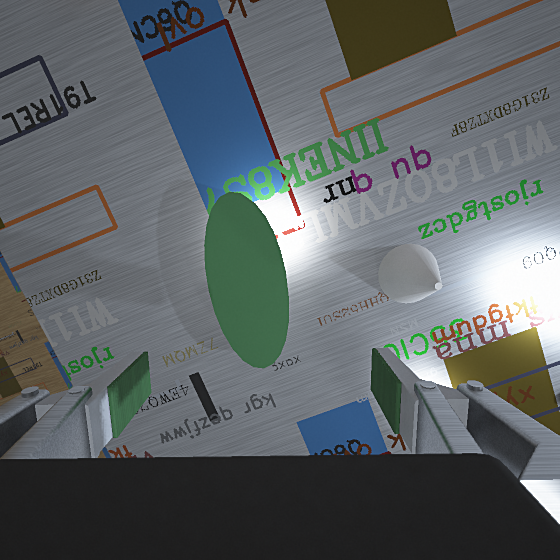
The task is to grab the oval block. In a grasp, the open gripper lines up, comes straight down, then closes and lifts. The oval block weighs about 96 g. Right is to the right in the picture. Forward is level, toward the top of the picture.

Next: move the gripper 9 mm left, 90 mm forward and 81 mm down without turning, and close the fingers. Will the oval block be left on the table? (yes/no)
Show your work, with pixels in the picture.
Open fingertips: (176, 183) and (329, 181)
Their height above the table: 6 mm
Way in: clear.
The fingers overlap it by 19 mm from their tips.
They only catch its edge, so the first finger pushes it aside.
Answer: yes

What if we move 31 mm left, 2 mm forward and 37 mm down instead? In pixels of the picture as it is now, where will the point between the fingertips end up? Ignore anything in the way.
(208, 337)

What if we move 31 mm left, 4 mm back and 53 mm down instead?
(214, 337)
